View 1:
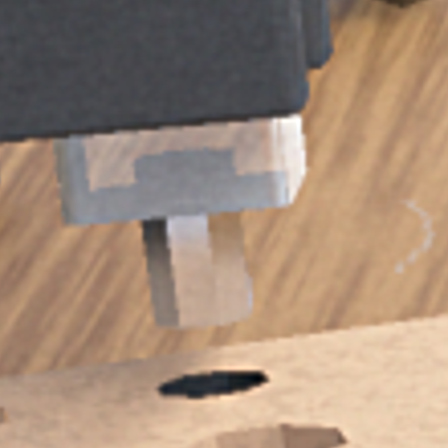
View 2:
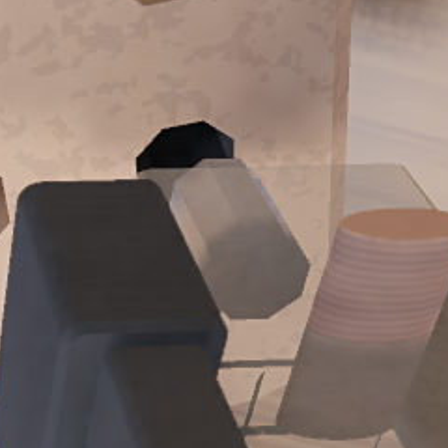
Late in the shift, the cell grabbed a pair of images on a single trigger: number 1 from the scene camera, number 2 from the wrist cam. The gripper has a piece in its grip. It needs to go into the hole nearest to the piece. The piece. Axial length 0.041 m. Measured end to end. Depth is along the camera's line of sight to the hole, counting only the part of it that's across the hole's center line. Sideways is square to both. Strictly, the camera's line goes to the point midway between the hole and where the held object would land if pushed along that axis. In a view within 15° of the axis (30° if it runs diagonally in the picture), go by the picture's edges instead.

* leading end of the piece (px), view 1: (204, 319)
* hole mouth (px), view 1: (213, 384)
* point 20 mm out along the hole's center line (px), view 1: (177, 112)
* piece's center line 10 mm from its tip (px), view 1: (186, 183)
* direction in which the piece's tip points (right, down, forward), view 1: [0.08, 0.96, 0.28]
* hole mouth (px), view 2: (185, 166)
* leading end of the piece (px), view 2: (212, 194)
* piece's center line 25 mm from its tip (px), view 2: (321, 398)
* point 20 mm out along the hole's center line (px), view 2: (244, 313)
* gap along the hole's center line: 5 mm
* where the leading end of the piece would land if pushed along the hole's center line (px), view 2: (200, 164)
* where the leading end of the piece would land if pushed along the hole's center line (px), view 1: (212, 380)
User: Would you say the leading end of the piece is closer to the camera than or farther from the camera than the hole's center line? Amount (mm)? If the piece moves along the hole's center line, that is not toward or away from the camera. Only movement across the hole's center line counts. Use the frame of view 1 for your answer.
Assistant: farther, 1 mm
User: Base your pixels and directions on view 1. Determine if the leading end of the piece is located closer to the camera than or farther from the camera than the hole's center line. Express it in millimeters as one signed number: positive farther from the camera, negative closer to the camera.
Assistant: 1
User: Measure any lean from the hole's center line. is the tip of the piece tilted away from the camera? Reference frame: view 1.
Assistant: no
